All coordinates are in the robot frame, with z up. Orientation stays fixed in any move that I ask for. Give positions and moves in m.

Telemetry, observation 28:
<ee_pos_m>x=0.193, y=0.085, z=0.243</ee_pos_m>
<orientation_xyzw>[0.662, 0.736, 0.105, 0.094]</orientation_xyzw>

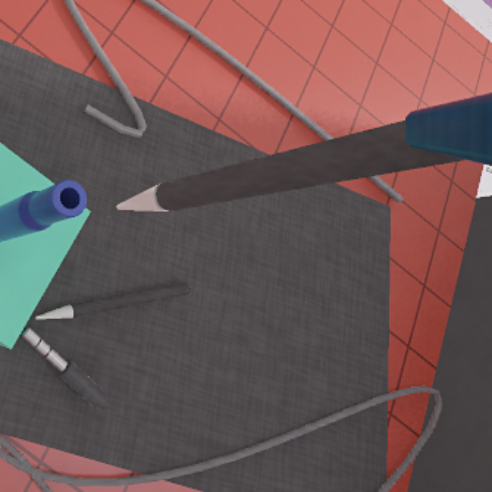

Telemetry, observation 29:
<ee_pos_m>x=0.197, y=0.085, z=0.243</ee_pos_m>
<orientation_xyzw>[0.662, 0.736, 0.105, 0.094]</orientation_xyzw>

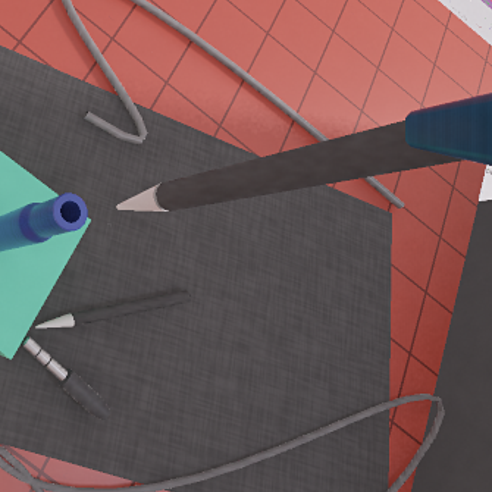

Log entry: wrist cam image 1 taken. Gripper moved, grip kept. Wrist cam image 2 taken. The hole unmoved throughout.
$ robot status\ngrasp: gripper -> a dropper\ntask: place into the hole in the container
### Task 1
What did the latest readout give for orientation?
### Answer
[0.662, 0.736, 0.105, 0.094]
